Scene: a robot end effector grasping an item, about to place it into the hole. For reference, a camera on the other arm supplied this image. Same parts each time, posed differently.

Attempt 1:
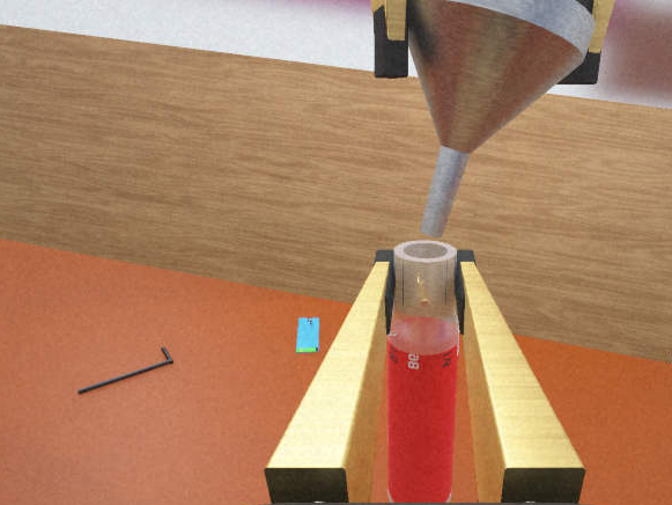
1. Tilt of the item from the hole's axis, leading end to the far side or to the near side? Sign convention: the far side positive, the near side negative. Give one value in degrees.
-4.2
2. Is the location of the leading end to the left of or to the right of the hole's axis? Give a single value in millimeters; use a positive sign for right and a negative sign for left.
+1.8

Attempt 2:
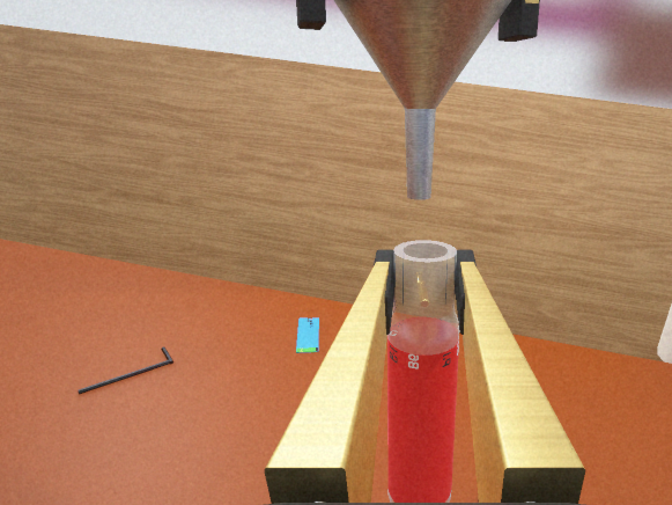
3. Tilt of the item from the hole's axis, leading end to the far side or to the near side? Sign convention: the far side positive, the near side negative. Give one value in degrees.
+0.1
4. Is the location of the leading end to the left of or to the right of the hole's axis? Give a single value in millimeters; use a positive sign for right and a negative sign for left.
-2.9

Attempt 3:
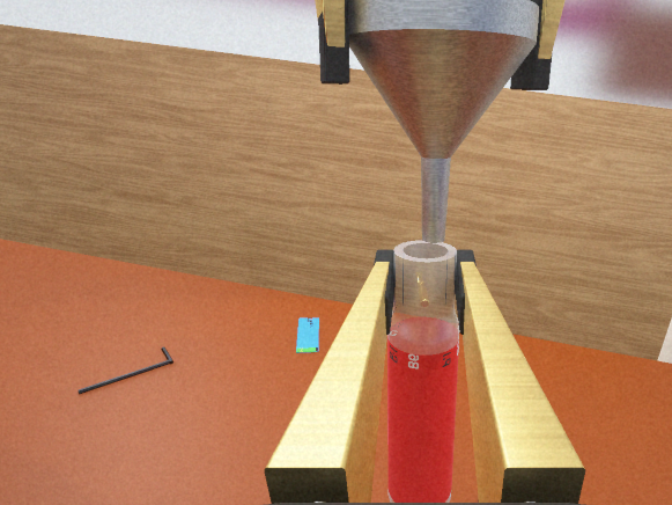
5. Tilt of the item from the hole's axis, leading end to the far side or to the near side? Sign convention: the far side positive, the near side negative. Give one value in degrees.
0.0
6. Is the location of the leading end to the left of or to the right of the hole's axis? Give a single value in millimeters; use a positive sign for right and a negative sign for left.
+2.9

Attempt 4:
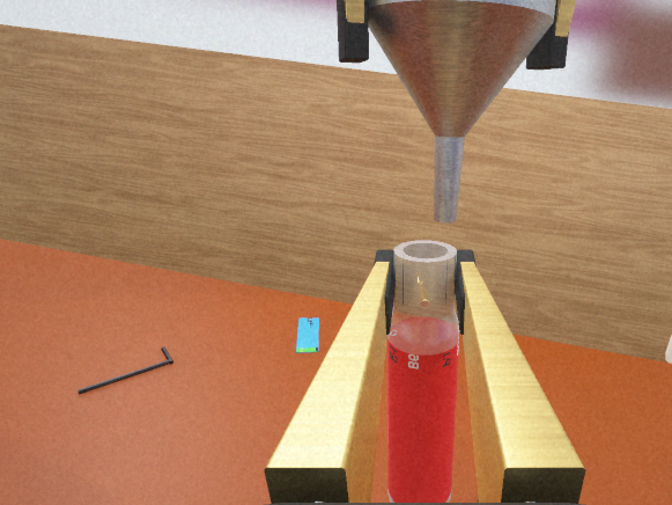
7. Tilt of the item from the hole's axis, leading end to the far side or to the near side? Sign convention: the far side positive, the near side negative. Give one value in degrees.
-0.4
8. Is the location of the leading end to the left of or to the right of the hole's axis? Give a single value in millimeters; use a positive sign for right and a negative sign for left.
+7.1
